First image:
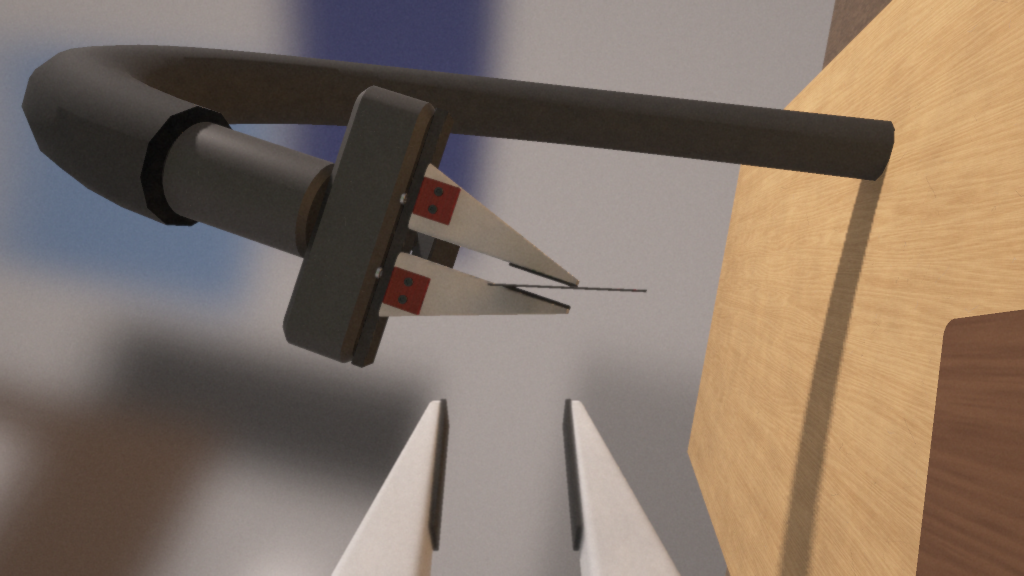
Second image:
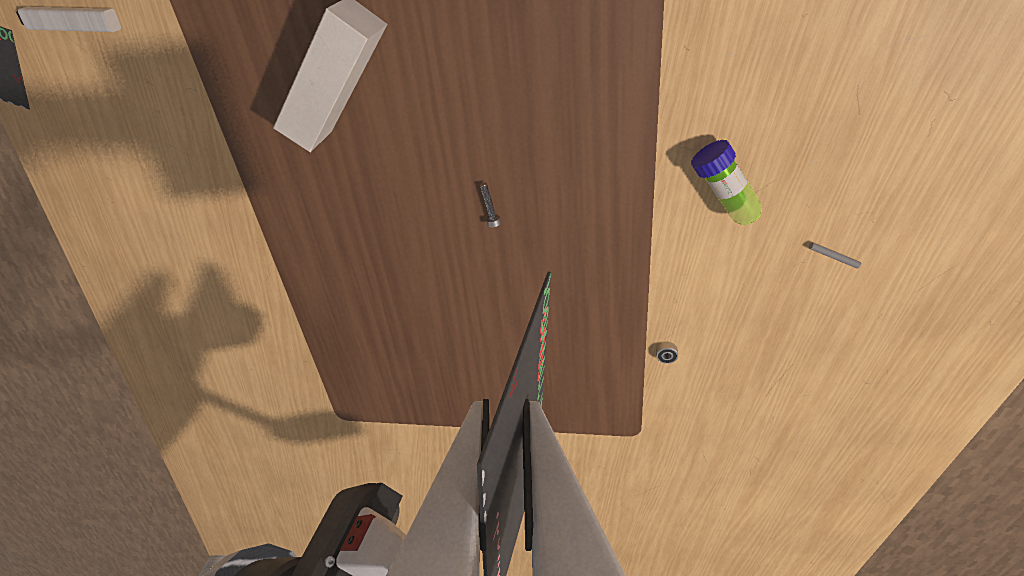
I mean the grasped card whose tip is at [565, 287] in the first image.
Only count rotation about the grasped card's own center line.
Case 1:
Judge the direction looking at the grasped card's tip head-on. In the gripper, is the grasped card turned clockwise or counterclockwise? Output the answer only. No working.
Counterclockwise
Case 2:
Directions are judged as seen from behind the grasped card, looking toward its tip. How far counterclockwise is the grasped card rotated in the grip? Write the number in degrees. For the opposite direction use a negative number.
-16
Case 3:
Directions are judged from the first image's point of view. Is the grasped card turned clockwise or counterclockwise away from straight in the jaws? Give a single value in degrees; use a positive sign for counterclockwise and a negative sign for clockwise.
16
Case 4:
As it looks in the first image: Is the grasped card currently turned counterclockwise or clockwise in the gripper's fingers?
Counterclockwise
